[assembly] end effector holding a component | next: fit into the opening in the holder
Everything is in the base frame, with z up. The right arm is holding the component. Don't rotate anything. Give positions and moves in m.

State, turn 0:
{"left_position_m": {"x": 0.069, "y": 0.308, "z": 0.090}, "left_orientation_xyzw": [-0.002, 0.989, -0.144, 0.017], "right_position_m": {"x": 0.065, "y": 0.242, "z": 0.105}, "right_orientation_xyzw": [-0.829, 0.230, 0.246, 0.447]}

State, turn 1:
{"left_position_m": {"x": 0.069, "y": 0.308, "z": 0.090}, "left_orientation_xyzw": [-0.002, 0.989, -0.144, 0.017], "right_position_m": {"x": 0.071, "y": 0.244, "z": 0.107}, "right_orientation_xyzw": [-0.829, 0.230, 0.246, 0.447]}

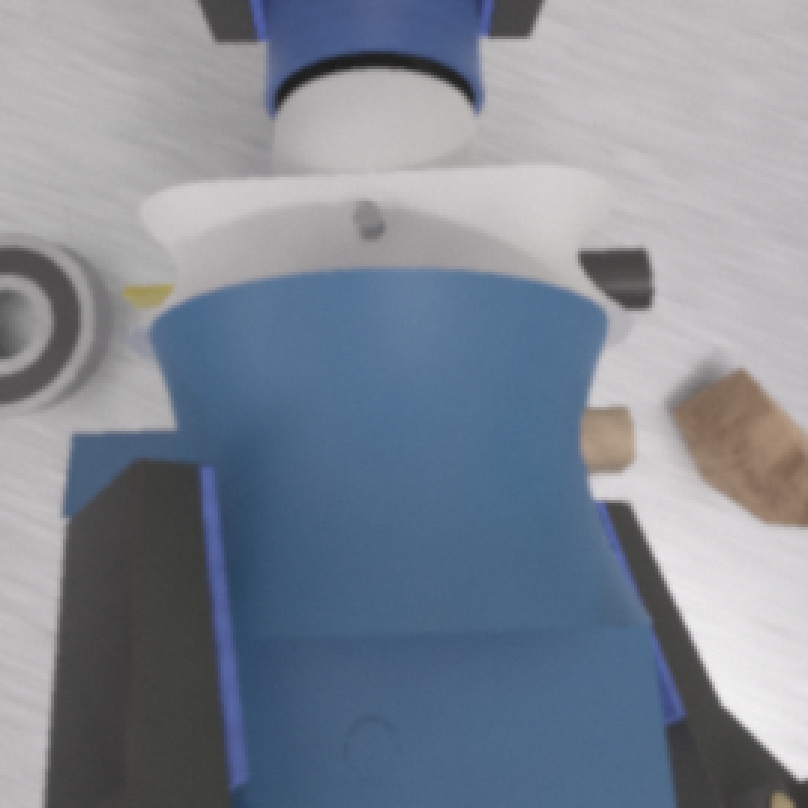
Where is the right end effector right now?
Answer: {"x": 0.071, "y": 0.244, "z": 0.107}
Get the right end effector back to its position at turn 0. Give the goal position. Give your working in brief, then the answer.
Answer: Now at {"x": 0.071, "y": 0.244, "z": 0.107}
Move by {"x": -0.006, "y": -0.002, "z": -0.002}
x: 0.071 - 0.006 = 0.065
y: 0.244 - 0.002 = 0.242
z: 0.107 - 0.002 = 0.105
Answer: {"x": 0.065, "y": 0.242, "z": 0.105}
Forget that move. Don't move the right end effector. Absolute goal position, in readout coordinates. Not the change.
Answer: {"x": 0.071, "y": 0.244, "z": 0.107}
